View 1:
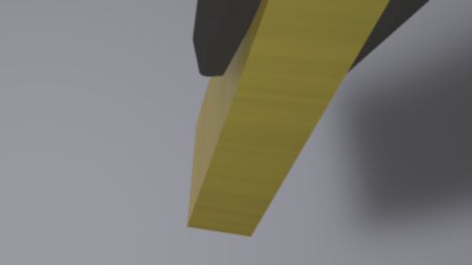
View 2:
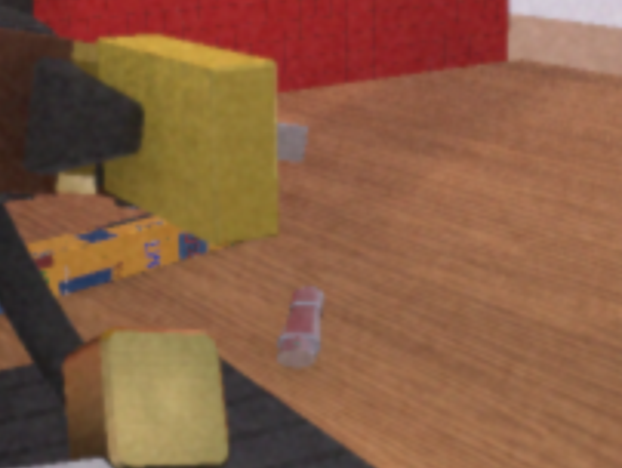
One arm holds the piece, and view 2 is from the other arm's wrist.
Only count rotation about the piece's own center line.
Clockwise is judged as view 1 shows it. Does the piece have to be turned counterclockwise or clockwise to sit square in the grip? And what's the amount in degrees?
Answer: counterclockwise, 13°
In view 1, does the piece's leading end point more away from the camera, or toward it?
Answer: away
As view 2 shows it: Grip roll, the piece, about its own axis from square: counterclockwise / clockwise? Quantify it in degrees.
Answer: counterclockwise, 13°
